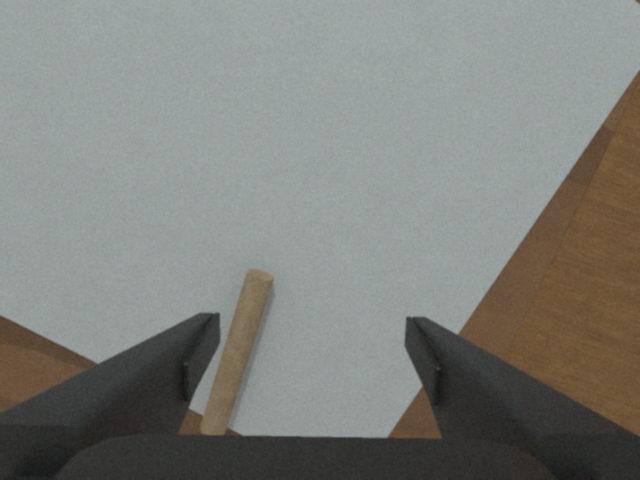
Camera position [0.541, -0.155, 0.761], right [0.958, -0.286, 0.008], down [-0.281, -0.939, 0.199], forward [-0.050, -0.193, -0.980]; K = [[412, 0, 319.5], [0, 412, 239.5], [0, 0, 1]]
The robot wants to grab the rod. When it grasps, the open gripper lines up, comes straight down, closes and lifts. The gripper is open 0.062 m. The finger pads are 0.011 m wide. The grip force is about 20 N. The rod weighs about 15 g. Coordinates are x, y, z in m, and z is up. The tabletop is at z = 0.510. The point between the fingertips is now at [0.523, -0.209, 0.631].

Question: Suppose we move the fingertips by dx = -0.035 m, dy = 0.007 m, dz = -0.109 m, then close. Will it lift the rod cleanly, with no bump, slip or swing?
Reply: No
